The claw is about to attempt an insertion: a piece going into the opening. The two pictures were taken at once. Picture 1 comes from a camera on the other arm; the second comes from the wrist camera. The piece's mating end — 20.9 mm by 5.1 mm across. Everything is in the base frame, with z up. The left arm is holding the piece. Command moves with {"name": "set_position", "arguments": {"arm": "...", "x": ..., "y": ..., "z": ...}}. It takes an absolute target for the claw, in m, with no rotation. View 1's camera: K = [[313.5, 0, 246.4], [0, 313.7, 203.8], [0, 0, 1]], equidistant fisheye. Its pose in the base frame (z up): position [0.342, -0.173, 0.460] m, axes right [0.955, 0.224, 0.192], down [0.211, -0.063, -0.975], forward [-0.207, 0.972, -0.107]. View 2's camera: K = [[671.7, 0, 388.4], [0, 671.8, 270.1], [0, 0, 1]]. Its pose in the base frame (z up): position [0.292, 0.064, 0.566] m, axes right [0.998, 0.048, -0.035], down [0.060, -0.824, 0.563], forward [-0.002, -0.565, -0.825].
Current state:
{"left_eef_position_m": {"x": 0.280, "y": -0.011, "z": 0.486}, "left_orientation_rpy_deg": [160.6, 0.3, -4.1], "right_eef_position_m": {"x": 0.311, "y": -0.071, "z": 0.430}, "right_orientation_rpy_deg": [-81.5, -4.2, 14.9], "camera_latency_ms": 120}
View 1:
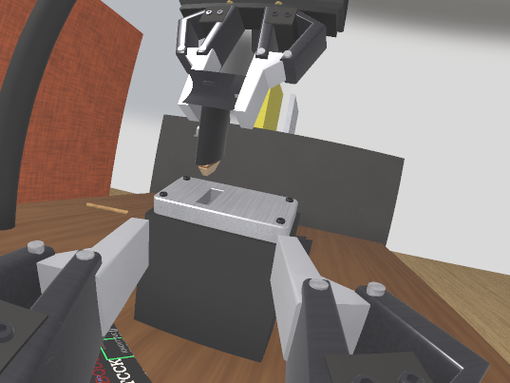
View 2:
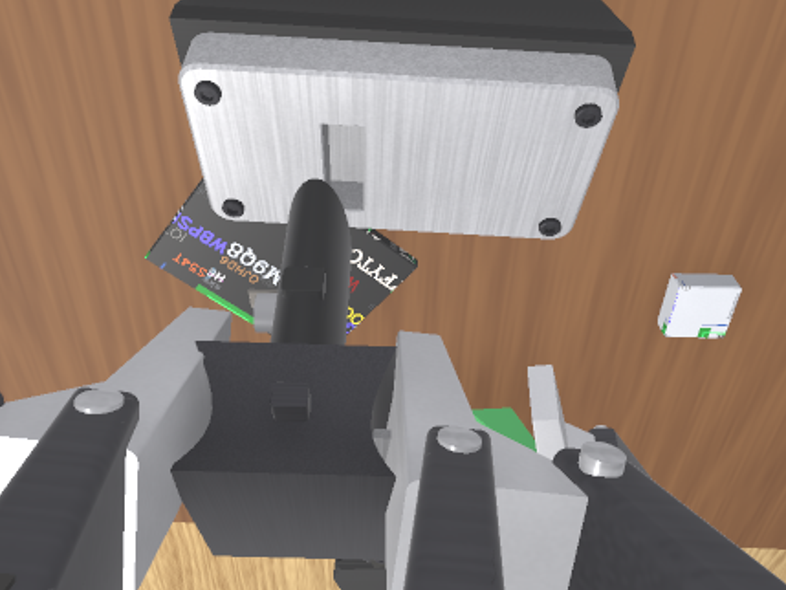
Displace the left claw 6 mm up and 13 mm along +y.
{"name": "set_position", "arguments": {"arm": "left", "x": 0.280, "y": 0.002, "z": 0.492}}
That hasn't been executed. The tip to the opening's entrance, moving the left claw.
{"name": "set_position", "arguments": {"arm": "left", "x": 0.283, "y": -0.009, "z": 0.473}}
